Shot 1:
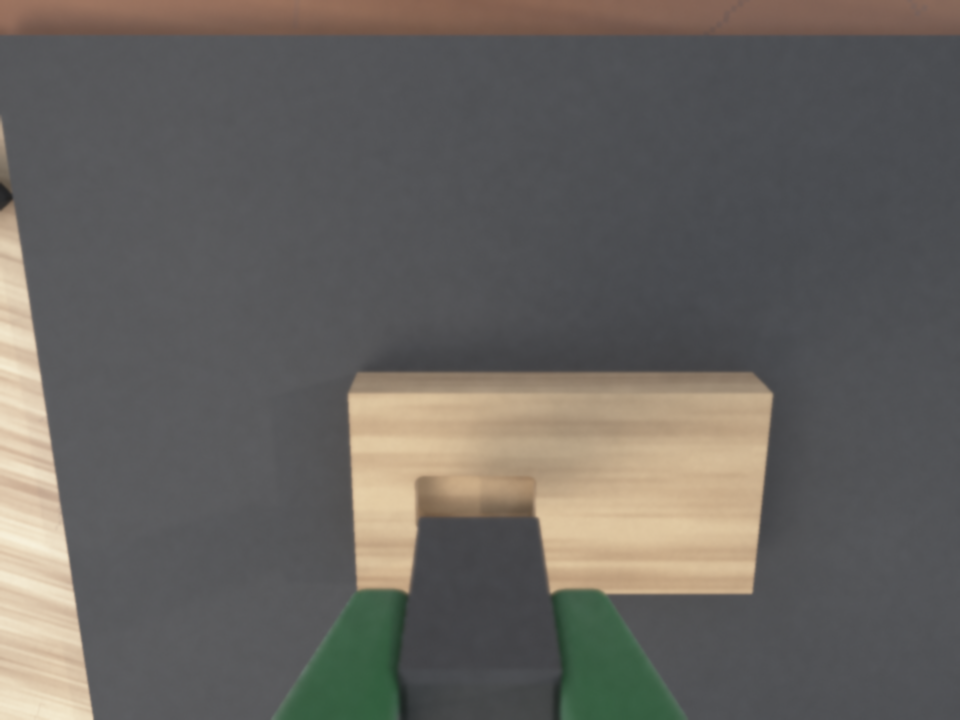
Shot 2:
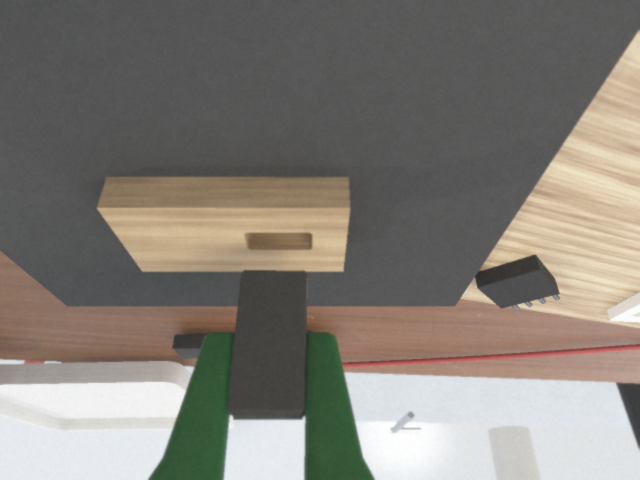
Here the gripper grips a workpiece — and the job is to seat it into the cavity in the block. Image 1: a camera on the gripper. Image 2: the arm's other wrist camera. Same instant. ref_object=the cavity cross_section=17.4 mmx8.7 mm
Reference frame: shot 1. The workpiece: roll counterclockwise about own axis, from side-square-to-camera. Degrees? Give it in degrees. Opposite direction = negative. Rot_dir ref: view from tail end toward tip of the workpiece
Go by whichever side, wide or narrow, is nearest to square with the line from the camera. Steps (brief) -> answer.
Across its tip, its midline runs from (423,538) to (534,537)
Square to the camera, that would run from (423,538) to (534,537)
So it's rolled about 0°
Final answer: 0
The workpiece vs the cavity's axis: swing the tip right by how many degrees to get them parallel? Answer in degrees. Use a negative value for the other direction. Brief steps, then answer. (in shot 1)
Tip at (478,538)
30 mm back along its center line: (480,684)
If it were straight, that would be at (478,683)
The difference has a component of 1.5 px right
At about 9.96 px/mm, that's 1.5 / 9.96 = 0.2 mm
Its tail end leans asin(0.2 / 30) = 0° that way
Final answer: 0
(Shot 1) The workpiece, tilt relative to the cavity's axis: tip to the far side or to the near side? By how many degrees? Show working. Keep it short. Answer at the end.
Tip at (478,538)
30 mm back along its center line: (480,684)
If it were straight, that would be at (478,683)
The difference has a component of 0.7 px to the far side
At about 8.45 px/mm, that's 0.7 / 8.45 = 0.1 mm
Its tail end leans asin(0.1 / 30) = 0° that way
Final answer: 0°
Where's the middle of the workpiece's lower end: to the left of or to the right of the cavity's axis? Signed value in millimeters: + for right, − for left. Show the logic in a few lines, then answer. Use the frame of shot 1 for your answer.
Tip at (478,538), cavity at (475,503)
Gap along the axis ≈ 9.9 mm
Pushed straight in, it lands at (478,504)
Its miss has a component of 3.3 px right
Scale that way ≈ 6.95 px/mm
Offset = 3.3 / 6.95 = 0.5 mm
Final answer: 0.5
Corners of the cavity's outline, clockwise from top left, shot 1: (414,476), (536,476), (535,531), (415,531)
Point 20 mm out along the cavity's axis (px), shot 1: (474,577)
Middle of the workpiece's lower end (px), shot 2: (275,275)
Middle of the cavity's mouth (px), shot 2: (279,241)
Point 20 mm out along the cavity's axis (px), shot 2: (275,313)
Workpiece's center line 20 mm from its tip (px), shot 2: (270,354)
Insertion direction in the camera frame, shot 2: [0.00, -0.85, 0.52]
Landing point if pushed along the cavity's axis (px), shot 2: (277,241)
